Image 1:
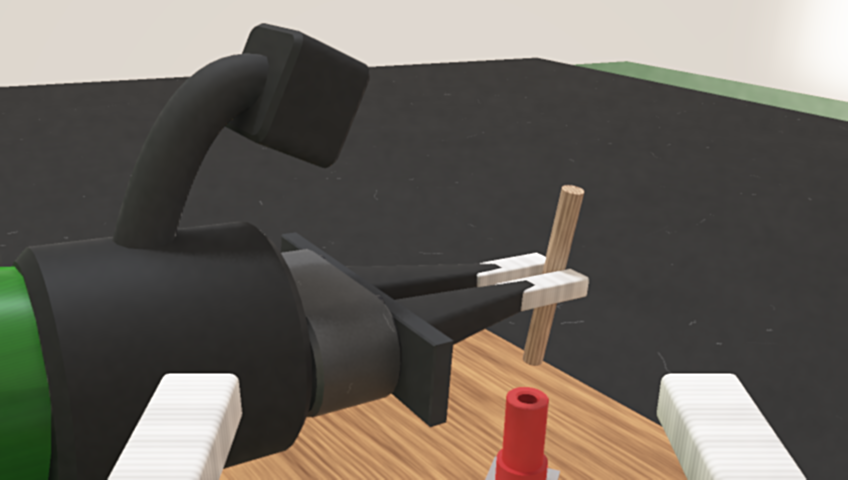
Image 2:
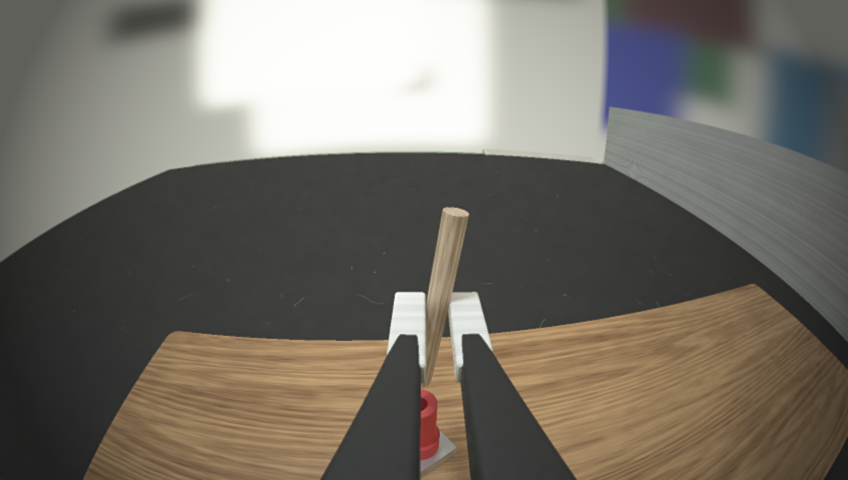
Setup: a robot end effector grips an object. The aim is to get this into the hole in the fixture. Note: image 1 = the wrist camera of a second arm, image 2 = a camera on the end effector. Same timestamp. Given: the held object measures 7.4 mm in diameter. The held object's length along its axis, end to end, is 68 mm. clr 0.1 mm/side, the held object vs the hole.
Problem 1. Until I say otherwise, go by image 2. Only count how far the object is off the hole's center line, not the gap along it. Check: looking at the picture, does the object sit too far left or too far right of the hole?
Too far right
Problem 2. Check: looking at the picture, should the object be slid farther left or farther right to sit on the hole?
Farther left
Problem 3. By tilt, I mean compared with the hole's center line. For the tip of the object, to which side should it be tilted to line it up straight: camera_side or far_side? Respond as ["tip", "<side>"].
["tip", "far_side"]
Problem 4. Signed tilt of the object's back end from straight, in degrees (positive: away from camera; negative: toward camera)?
+2°
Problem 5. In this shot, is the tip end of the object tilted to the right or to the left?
It's tilted to the left.
